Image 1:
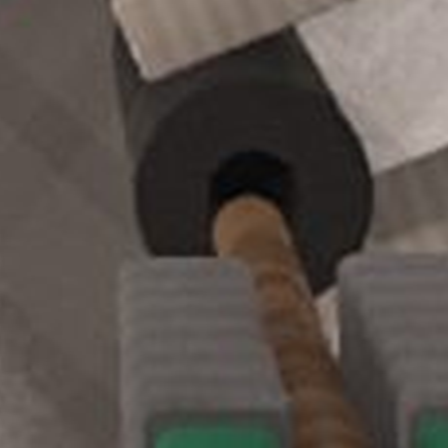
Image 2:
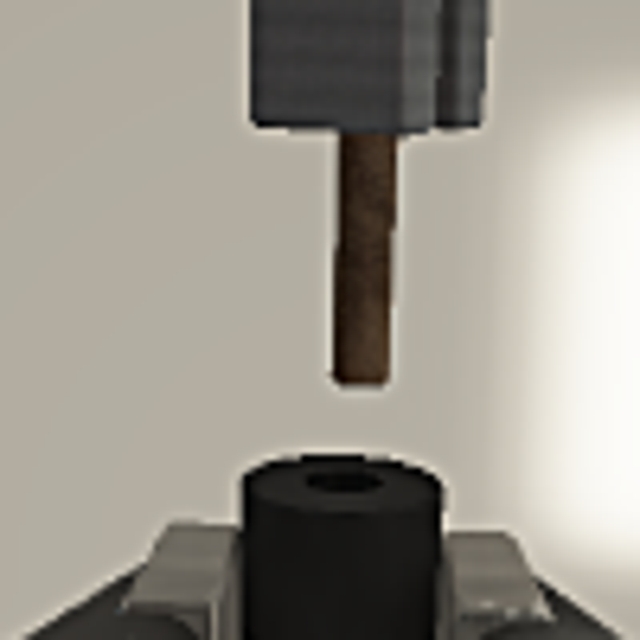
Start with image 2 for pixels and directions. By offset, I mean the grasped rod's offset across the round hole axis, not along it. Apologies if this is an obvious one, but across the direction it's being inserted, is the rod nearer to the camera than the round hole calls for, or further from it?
further
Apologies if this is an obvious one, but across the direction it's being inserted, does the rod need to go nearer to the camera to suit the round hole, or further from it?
nearer
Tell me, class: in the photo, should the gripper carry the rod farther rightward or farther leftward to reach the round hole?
It should carry it farther leftward.
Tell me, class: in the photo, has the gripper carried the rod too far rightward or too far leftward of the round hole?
It has carried it too far rightward.
